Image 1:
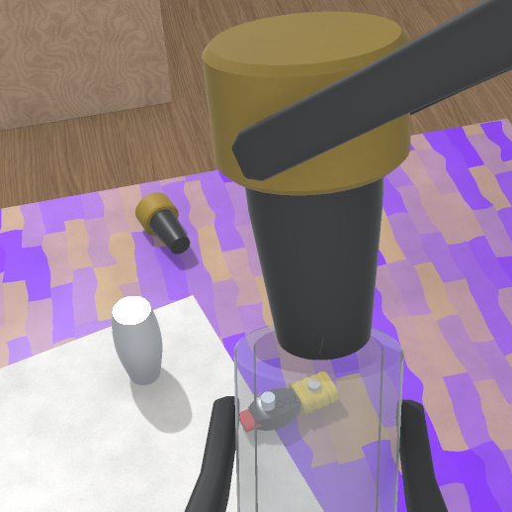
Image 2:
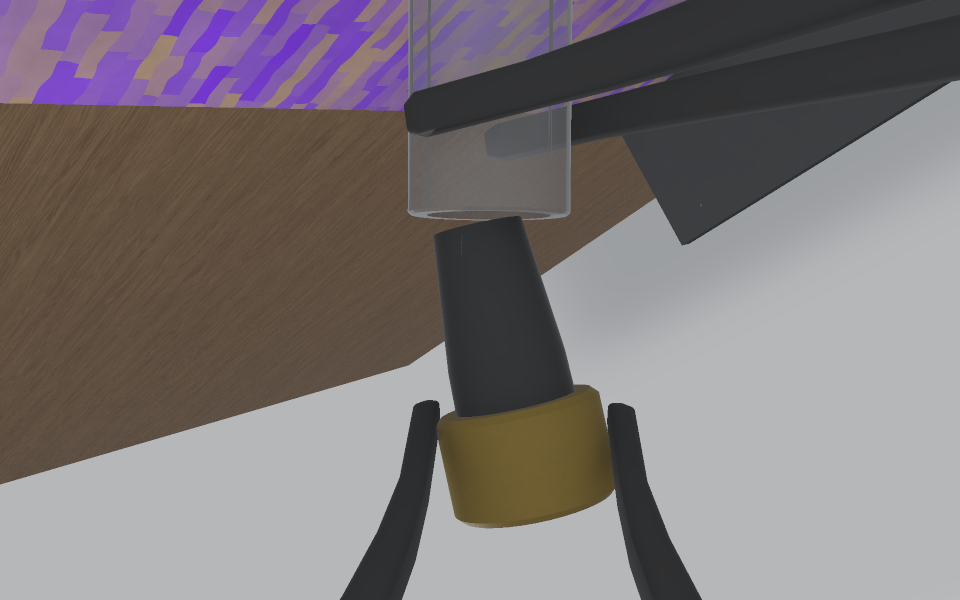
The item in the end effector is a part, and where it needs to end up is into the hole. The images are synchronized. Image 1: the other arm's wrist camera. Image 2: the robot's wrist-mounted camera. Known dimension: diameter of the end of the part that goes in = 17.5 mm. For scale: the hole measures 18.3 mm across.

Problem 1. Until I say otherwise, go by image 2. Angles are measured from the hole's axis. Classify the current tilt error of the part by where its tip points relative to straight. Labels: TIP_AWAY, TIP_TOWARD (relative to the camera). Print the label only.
TIP_AWAY
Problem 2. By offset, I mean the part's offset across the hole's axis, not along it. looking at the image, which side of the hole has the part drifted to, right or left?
left
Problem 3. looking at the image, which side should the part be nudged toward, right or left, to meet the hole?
right
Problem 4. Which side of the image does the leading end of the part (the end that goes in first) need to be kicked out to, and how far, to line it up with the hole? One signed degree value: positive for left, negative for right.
-13°
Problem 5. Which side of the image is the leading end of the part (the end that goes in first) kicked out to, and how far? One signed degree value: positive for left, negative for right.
13°
